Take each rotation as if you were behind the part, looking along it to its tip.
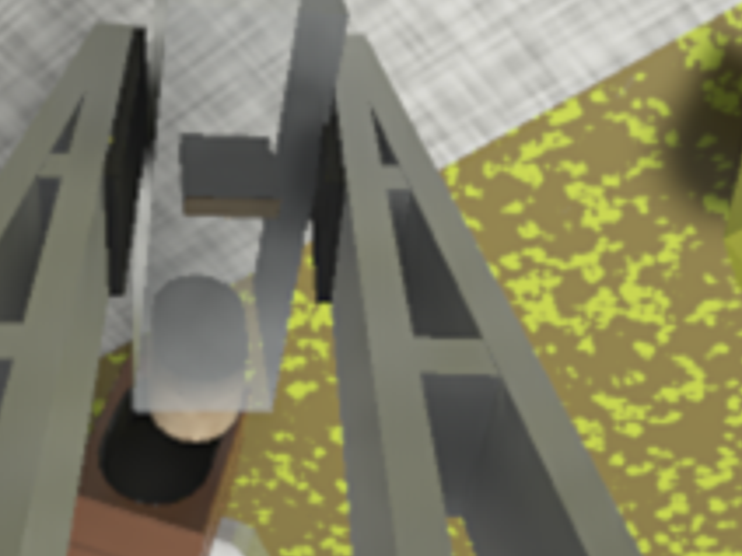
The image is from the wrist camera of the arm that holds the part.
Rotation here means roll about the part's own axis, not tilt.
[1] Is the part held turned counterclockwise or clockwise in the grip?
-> Counterclockwise
